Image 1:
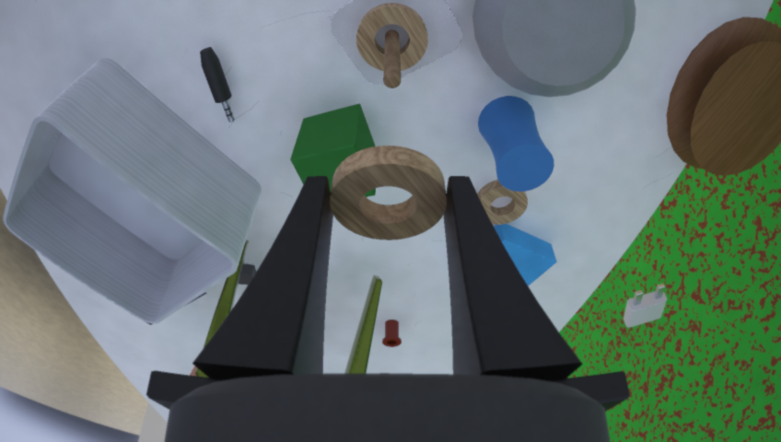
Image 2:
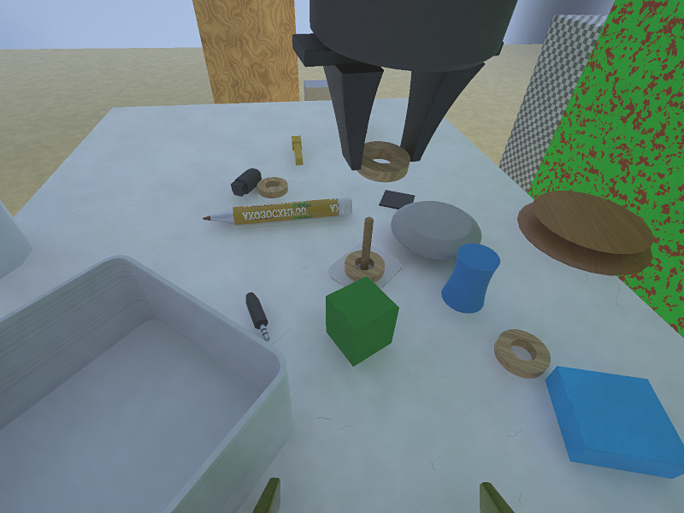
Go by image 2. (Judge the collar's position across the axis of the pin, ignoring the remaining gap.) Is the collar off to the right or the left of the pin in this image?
The right
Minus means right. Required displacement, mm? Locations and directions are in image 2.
4 mm
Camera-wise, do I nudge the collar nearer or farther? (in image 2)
farther
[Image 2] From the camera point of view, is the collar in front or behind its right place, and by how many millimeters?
In front, 10 mm
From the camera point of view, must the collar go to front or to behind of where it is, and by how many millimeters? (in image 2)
To behind, 10 mm
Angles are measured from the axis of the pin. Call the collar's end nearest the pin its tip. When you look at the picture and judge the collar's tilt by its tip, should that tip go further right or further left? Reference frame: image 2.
The tip should go further right.
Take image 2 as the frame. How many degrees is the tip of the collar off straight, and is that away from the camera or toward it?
6.0°, away from the camera
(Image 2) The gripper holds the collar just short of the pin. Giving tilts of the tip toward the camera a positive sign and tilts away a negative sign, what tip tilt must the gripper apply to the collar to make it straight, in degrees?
+6.0°
